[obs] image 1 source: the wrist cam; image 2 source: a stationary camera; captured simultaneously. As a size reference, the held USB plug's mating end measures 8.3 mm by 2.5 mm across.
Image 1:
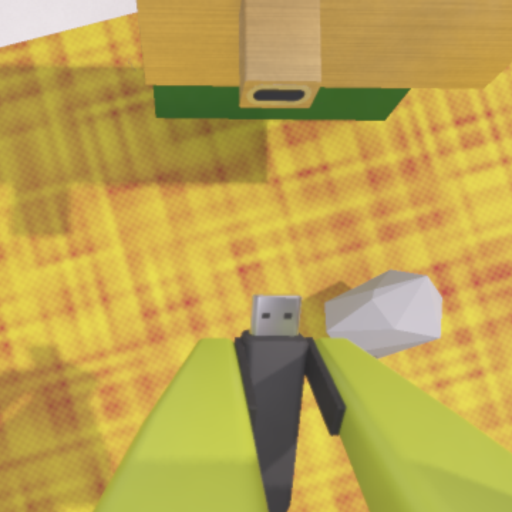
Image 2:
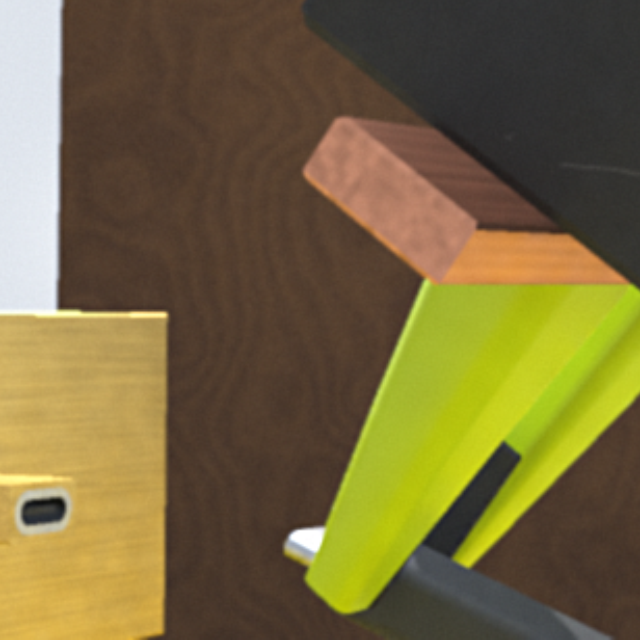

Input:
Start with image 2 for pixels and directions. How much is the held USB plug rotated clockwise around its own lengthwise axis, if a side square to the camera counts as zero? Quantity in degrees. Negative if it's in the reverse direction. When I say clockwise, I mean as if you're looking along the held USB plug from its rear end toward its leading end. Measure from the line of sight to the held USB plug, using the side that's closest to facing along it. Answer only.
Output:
-18.0
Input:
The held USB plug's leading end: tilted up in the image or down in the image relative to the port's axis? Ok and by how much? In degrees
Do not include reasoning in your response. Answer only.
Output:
Up, 21.2 deg
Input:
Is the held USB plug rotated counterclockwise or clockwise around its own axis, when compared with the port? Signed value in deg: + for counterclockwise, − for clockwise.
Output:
1.1
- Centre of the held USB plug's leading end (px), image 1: [277, 294]
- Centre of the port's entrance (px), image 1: [278, 95]
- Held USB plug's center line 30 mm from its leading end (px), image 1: [263, 452]
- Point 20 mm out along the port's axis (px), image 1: [280, 211]
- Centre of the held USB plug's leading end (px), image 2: [304, 540]
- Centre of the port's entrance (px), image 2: [43, 511]
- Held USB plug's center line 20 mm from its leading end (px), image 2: [465, 622]
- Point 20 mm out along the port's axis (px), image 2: [196, 518]
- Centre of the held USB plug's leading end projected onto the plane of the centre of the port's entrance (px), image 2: [41, 526]
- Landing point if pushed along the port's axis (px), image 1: [274, 101]
